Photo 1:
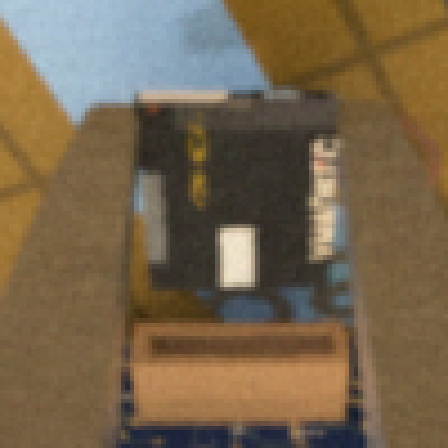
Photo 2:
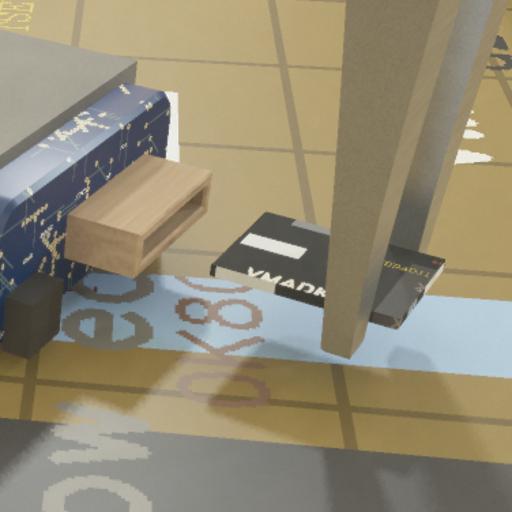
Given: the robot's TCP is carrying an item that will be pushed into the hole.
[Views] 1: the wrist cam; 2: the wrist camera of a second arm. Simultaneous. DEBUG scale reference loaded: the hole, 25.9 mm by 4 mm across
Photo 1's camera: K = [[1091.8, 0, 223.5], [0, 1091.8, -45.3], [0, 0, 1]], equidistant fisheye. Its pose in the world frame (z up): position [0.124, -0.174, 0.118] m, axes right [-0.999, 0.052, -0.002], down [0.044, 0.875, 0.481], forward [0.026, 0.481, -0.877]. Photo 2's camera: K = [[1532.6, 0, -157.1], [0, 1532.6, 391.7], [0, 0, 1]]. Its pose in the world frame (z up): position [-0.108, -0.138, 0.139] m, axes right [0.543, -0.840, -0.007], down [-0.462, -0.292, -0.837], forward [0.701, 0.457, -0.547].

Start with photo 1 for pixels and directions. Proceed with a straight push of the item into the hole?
Yes. It's lined up and straight, so slide it straight in.
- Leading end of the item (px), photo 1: [239, 285]
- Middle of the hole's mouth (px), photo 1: [240, 343]
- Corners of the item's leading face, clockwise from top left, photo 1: [151, 280], [327, 277], [329, 288], [150, 291]
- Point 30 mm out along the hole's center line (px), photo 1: [238, 185]
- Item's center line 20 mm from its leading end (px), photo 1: [238, 173]
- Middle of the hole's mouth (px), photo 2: [175, 223]
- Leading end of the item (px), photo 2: [237, 242]
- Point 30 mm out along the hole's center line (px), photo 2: [341, 269]
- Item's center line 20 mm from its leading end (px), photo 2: [350, 273]
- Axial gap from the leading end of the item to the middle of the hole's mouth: 11.7 mm
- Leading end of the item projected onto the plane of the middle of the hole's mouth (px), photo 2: [175, 225]
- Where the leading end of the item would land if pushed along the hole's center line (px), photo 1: [240, 341]
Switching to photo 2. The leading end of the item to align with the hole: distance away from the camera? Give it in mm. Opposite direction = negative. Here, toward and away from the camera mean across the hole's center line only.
-0.2
